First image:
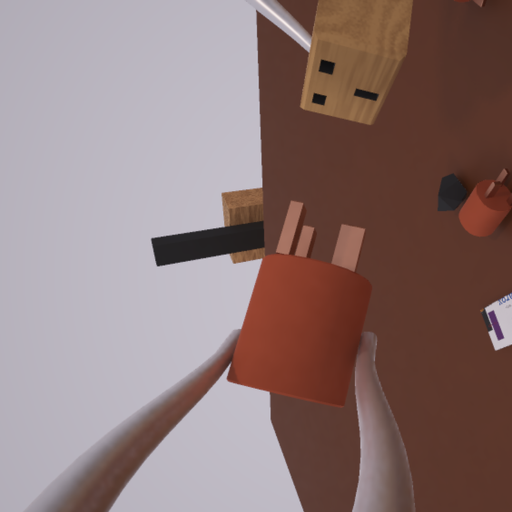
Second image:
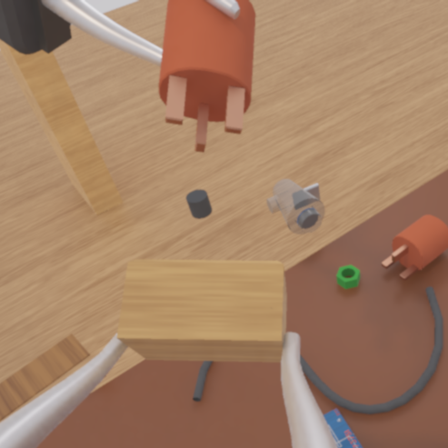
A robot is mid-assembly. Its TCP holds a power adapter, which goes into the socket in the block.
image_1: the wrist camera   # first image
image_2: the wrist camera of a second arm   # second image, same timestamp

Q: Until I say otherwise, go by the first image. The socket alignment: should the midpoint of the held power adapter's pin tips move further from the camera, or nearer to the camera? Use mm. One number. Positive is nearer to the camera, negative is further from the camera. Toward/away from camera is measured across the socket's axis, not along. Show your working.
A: The first image: tip at (332, 222), socket at (347, 90)
The second image: tip at (201, 139), socket at (219, 276)
Let g be the gap along the axis, d the offset away from the first image's camera, and s the offset to the right in the first image
s ≈ 1.5 mm
In the first image it looks 42.5 mm out along the axis: 0.84 g + 0.54 d = 42.5
In the second image it looks -10.8 mm across the axis (right is positive): 1.0 d + 0.08 s = -10.8
Solving: g = 57.6 mm, d = -10.9 mm
So: -10.9
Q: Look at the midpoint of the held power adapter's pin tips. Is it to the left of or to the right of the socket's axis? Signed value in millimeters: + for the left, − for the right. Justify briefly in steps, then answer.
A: Tip at (332, 222), socket at (347, 90)
Gap along the axis ≈ 57.4 mm
Pushed straight in, it lands at (353, 73)
Its miss has a component of 4.2 px to the right
Scale that way ≈ 2.7 px/mm
Offset = 4.2 / 2.7 = 1.6 mm
So: -1.6
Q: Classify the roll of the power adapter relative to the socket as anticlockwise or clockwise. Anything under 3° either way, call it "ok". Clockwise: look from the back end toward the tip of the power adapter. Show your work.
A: Across its tip, its midline runs from (299, 215) to (365, 229)
Matched to the socket, that would run from (299, 212) to (365, 232)
So it's rolled about 16° anticlockwise
So: anticlockwise
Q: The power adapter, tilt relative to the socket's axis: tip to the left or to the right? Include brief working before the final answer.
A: Tip at (332, 222)
50 mm back along its center line: (293, 369)
If it were straight, that would be at (311, 372)
The difference has a component of 18.5 px to the left
At about 3.23 px/mm, that's 18.5 / 3.23 = 5.7 mm
Its back end leans asin(5.7 / 50) = 7° that way, so its tip points to the right
So: right
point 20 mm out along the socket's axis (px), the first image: (340, 137)
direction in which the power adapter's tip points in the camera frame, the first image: [0.22, -0.94, 0.25]
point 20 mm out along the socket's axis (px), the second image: (223, 224)
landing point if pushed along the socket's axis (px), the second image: (187, 276)
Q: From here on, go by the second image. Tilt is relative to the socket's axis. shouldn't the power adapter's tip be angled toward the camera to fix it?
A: yes
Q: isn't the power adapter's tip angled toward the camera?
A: no
